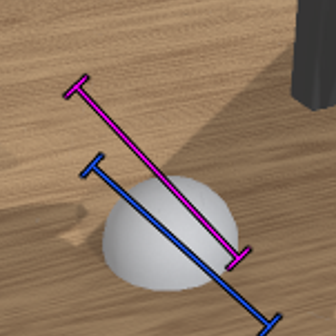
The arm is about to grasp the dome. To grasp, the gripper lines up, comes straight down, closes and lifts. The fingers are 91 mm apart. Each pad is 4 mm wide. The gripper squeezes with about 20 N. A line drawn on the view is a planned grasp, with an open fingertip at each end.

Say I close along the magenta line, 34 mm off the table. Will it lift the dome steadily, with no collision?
No.
